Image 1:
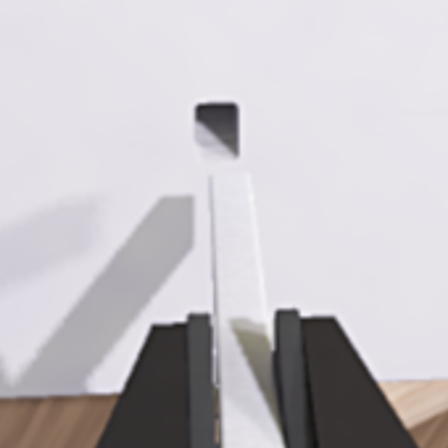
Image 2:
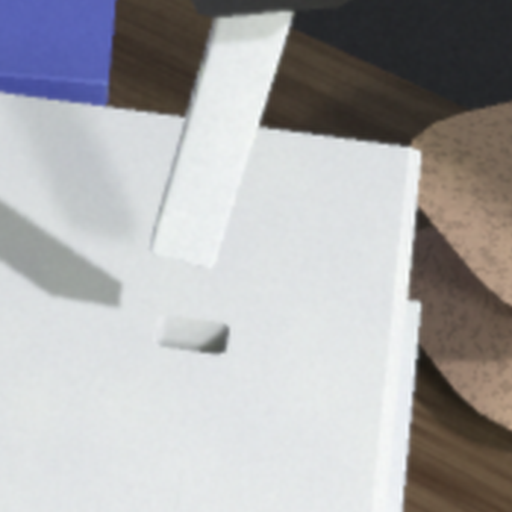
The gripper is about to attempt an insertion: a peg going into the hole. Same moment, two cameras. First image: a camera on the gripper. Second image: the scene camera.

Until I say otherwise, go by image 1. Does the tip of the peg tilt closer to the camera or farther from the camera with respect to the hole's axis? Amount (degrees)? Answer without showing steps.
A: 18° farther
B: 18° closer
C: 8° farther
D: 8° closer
C
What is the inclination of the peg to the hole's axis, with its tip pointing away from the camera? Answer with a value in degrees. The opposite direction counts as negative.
8
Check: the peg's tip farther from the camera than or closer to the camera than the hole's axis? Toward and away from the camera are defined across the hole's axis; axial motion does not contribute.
Farther
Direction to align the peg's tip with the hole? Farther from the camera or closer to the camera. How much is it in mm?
2 mm closer
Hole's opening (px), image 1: x=216, y=131
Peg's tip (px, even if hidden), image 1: x=230, y=201
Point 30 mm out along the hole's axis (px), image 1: x=226, y=283
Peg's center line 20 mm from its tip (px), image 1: x=237, y=289
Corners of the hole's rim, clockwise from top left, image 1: x=192, y=102, x=239, y=101, x=240, y=160, x=194, y=162
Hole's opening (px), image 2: x=191, y=334
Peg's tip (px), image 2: x=182, y=250
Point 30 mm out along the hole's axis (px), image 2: x=219, y=110
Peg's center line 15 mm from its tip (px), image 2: x=215, y=139
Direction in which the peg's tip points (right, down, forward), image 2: [-0.17, 0.69, 0.70]
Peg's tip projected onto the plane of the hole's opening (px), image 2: x=172, y=338
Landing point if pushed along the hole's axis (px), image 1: x=225, y=146
